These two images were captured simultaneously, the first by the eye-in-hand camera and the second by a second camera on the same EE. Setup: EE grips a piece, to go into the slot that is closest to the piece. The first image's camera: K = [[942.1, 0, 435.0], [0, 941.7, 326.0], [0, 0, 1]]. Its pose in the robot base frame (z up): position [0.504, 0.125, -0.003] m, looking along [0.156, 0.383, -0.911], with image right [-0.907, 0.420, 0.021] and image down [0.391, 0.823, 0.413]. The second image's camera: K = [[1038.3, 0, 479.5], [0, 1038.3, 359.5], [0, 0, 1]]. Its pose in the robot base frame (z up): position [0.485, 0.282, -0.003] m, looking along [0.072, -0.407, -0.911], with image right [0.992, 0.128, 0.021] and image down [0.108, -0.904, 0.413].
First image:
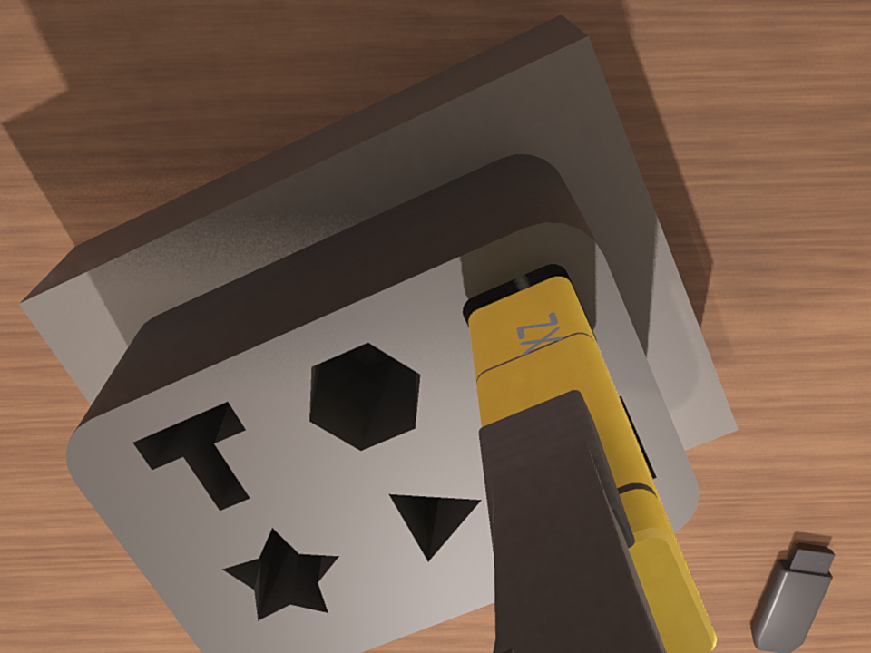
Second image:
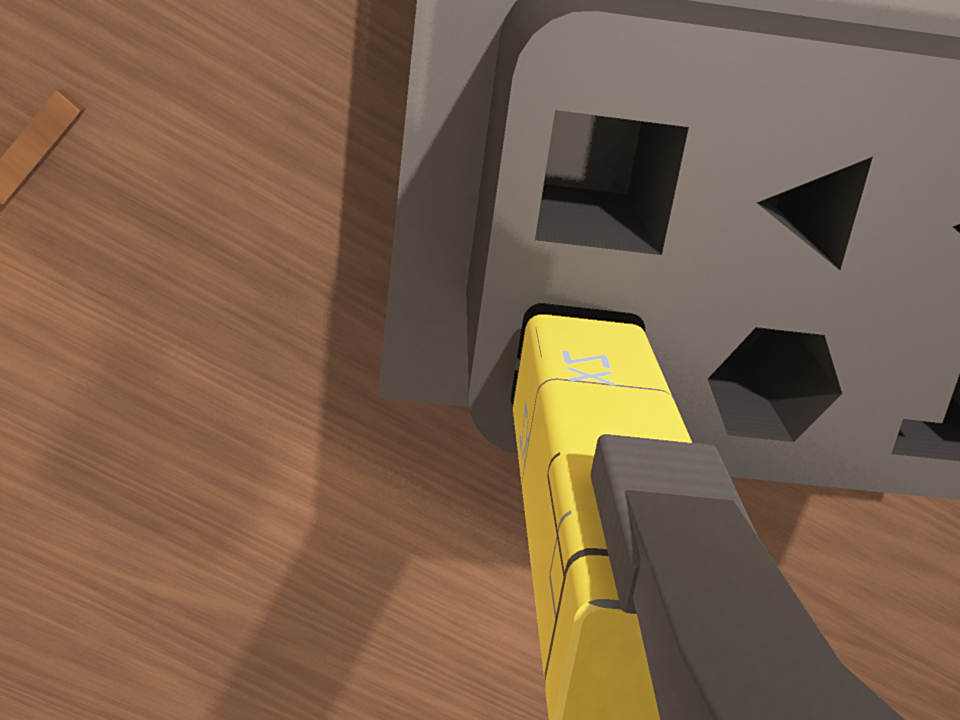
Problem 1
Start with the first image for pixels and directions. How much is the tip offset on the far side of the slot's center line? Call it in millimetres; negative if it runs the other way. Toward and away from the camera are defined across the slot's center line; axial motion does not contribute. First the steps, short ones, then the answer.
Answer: The first image: tip at (535, 337), slot at (530, 328)
The second image: tip at (577, 372), slot at (577, 364)
Let g be the gap along the axis, d the offset away from the first image's camera, and s the offset to the right in the first image
s ≈ 0.4 mm
In the first image it looks 2.1 mm out along the axis: 0.43 g + 0.9 d = 2.1
In the second image it looks 1.5 mm out along the axis: 0.43 g - 0.77 d - 0.47 s = 1.5
Solving: g = 4.4 mm, d = 0.2 mm
Answer: 0.2
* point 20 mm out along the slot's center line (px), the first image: (542, 373)
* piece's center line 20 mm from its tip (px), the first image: (547, 384)
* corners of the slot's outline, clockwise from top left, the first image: (456, 303), (561, 258), (601, 351), (501, 393)
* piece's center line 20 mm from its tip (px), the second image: (591, 425)
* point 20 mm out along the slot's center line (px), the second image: (589, 414)
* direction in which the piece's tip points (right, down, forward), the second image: [-0.02, -0.41, 0.91]
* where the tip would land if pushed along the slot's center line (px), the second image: (575, 362)
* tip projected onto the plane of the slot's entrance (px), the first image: (532, 328)
